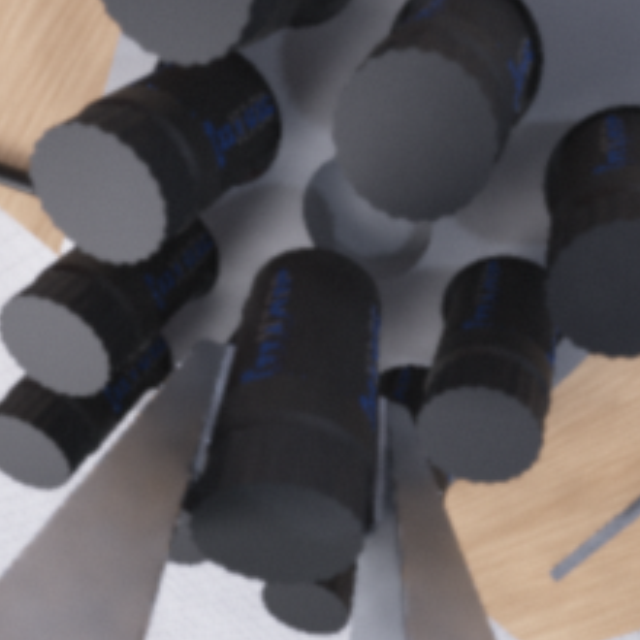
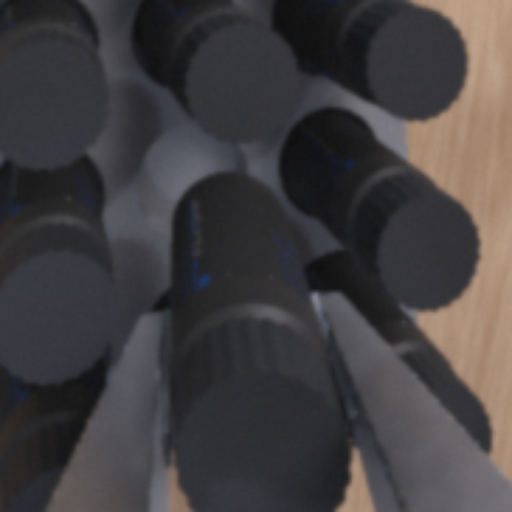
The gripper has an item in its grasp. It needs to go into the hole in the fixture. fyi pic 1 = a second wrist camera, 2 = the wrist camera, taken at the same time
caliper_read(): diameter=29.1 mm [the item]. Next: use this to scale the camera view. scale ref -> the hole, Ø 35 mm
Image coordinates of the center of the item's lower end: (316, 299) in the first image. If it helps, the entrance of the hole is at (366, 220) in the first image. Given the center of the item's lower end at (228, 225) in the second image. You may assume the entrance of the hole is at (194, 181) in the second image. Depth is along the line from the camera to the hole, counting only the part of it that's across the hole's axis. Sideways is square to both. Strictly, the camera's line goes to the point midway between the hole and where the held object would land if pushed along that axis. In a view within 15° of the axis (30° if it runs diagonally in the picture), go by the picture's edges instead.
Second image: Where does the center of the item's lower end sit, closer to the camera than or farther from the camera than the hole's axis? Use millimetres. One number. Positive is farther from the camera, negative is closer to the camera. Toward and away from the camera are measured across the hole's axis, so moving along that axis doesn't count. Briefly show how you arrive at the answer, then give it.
The second image: leading end at (228, 225), hole at (194, 181)
The first image: leading end at (316, 299), hole at (366, 220)
Let g be the gap along the axis, d the offset away from the second image's camera, and s the offset to the right in the second image
s ≈ 2.0 mm
In the second image it looks 12.8 mm out along the axis: 0.46 g + 0.89 d - 0.01 s = 12.8
In the first image it looks 20.6 mm out along the axis: 0.47 g - 0.77 d + 0.42 s = 20.6
Solving: g = 35.5 mm, d = -4.0 mm
So: -4.0

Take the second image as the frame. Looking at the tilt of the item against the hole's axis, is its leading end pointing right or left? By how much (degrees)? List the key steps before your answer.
Leading end at (228, 225)
50 mm back along its center line: (252, 384)
If it were straight, that would be at (315, 367)
The difference has a component of 64.4 px left
At about 5.87 px/mm, that's 64.4 / 5.87 = 11.0 mm
Its tail end leans asin(11.0 / 50) = 13° that way, so its leading end points right
So: 13° right
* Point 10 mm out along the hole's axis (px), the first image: (355, 236)
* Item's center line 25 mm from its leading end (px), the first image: (304, 372)
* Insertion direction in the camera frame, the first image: [0.22, -0.61, 0.76]
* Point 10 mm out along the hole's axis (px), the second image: (203, 197)
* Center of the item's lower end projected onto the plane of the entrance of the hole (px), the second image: (193, 166)
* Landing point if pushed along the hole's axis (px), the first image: (358, 233)
